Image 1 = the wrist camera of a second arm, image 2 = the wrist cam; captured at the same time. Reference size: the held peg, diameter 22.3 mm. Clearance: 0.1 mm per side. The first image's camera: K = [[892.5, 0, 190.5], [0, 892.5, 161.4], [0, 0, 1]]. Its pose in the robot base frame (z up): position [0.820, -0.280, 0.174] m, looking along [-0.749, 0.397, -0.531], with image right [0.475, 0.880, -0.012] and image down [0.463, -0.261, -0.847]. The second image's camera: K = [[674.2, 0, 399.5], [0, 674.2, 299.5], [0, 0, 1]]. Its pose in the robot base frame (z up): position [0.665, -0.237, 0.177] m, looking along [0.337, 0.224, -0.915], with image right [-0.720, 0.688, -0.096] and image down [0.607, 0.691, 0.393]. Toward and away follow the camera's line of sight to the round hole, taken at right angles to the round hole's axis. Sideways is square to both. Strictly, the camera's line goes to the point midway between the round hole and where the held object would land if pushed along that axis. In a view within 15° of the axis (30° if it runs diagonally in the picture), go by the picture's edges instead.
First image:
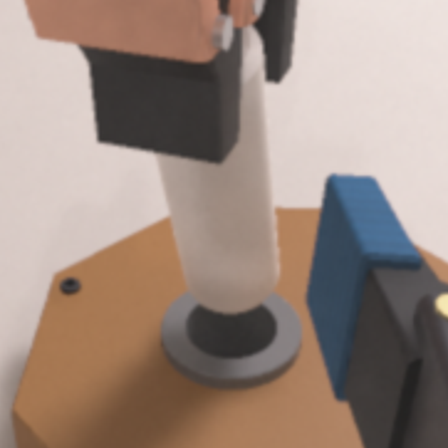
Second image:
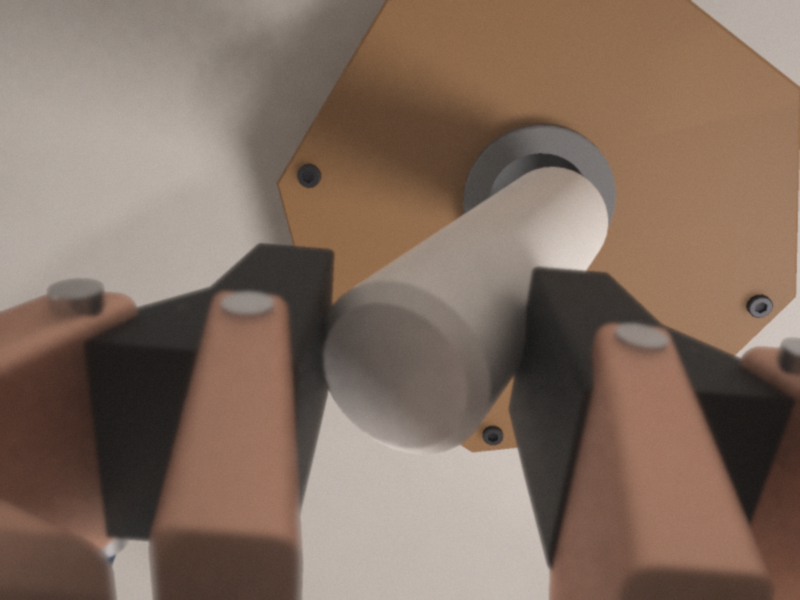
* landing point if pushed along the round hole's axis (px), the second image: (547, 201)
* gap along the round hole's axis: 14.3 mm

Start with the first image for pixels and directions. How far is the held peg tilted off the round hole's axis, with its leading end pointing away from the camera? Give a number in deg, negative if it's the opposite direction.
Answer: 20
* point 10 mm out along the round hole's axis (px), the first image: (231, 294)
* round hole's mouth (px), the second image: (538, 202)
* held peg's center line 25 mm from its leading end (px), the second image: (519, 253)

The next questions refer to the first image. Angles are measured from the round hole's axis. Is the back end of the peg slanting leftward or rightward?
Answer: It slants leftward.

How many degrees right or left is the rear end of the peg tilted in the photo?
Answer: 5° left.
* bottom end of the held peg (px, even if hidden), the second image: (554, 219)
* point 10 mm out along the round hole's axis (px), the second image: (542, 215)
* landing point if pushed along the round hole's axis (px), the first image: (231, 320)
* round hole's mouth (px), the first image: (231, 325)
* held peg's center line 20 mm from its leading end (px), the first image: (224, 227)
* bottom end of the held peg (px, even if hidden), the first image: (232, 275)

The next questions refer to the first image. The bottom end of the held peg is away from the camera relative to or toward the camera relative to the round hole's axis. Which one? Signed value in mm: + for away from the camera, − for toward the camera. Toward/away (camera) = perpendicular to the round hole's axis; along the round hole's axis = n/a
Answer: 1.9

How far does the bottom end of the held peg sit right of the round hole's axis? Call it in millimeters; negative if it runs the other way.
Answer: 0.1

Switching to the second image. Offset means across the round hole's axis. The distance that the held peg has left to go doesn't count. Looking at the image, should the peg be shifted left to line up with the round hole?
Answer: Yes

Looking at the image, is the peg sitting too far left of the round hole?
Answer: No
